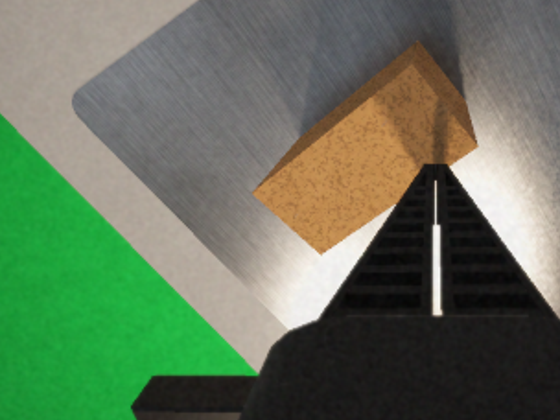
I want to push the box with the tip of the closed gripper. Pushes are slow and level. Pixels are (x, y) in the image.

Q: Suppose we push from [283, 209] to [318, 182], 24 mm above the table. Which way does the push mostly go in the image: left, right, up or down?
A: right

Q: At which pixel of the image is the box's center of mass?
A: [372, 141]

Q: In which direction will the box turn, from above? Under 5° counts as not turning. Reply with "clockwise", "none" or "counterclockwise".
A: none
